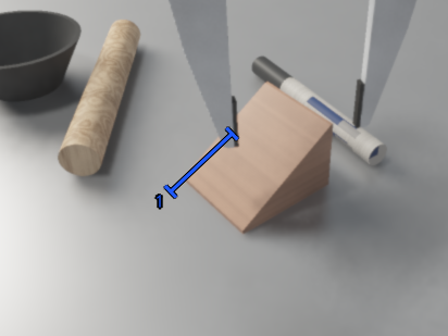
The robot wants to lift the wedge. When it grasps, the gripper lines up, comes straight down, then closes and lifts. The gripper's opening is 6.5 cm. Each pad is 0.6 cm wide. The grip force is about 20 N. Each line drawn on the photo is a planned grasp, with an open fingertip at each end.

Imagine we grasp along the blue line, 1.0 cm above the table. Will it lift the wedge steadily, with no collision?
No.
